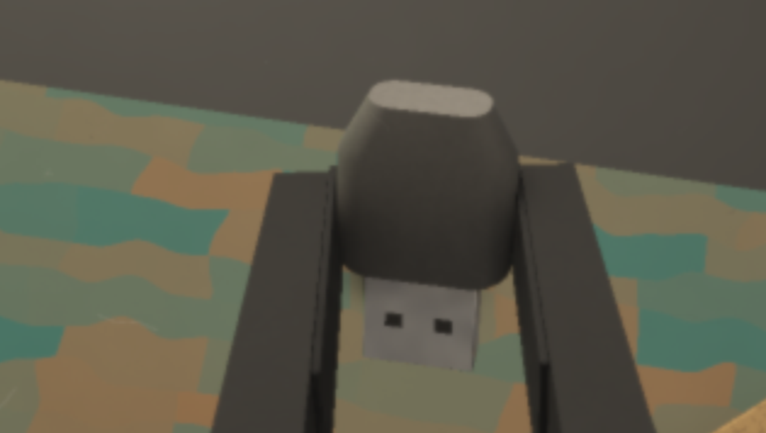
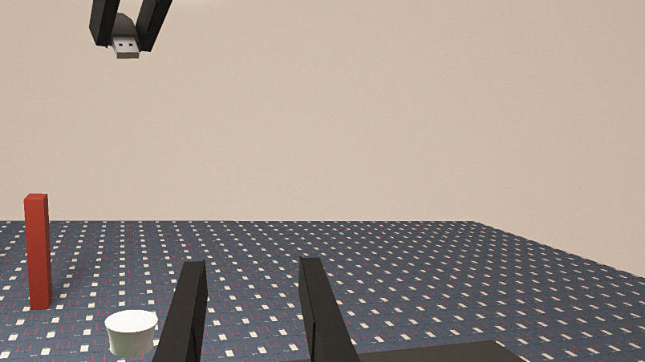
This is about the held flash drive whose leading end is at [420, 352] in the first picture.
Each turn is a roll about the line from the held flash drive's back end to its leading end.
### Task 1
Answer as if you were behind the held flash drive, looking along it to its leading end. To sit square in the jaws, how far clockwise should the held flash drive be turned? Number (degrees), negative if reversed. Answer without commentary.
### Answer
-11
